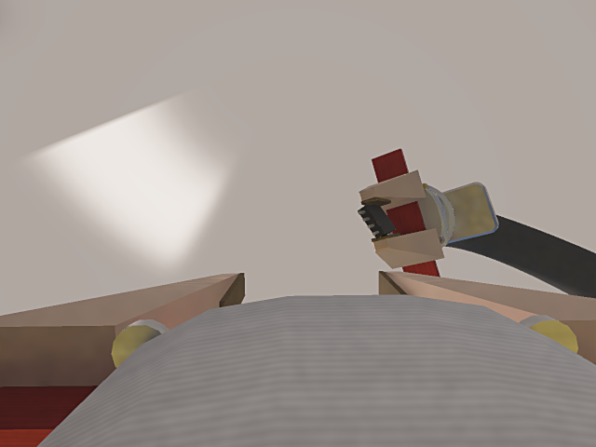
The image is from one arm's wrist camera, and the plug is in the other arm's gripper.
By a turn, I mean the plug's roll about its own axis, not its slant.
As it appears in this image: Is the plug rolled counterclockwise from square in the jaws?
Yes
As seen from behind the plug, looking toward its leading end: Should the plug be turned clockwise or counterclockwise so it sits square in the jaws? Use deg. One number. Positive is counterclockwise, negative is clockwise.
18.3
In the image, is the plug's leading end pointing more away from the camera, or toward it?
Toward
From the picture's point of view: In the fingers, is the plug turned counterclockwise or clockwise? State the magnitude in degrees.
Counterclockwise, 18.3 degrees
